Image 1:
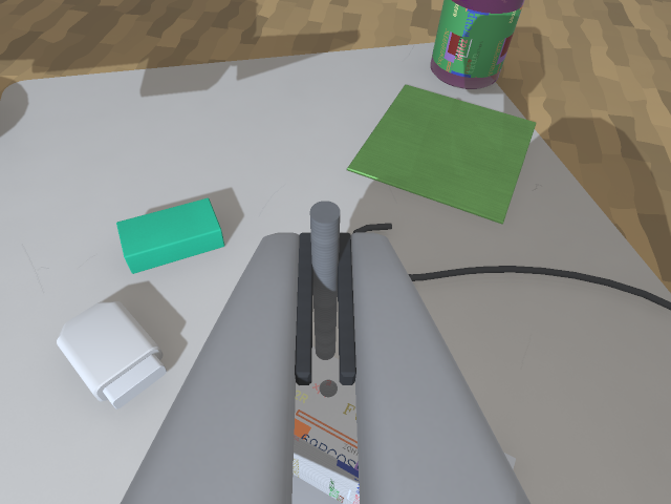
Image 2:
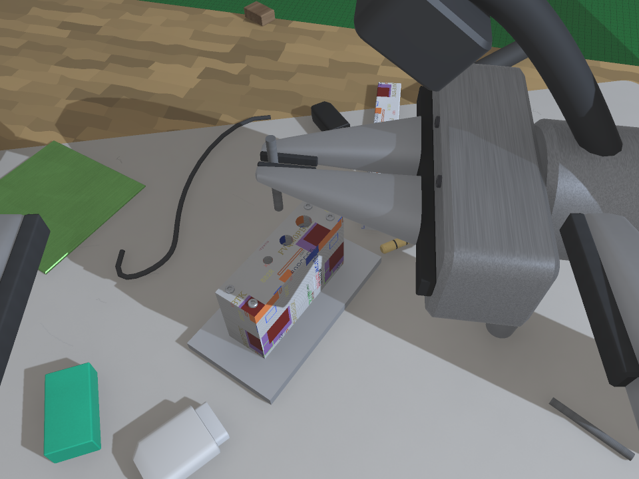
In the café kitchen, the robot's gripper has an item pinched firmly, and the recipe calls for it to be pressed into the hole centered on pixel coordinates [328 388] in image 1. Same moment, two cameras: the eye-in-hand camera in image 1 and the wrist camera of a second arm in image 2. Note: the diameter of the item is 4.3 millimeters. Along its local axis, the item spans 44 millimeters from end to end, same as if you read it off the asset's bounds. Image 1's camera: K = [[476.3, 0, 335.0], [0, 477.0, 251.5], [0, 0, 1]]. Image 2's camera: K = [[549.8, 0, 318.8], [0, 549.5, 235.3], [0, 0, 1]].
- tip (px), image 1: (325, 350)
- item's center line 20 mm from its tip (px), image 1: (325, 301)
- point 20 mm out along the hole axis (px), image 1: (331, 358)
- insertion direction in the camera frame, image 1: [-0.05, 0.63, 0.78]
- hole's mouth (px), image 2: (267, 260)
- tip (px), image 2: (278, 208)
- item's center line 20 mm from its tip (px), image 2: (275, 178)
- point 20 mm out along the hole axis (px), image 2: (263, 236)
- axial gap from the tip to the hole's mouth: 44.8 mm
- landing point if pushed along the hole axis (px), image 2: (286, 264)
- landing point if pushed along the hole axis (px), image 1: (320, 424)

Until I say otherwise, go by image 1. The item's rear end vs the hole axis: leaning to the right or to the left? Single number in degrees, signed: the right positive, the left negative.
-2

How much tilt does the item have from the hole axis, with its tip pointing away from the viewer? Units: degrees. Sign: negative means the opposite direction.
1

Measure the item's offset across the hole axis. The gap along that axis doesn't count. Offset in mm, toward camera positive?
10.8 mm

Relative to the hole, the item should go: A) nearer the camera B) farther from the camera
B
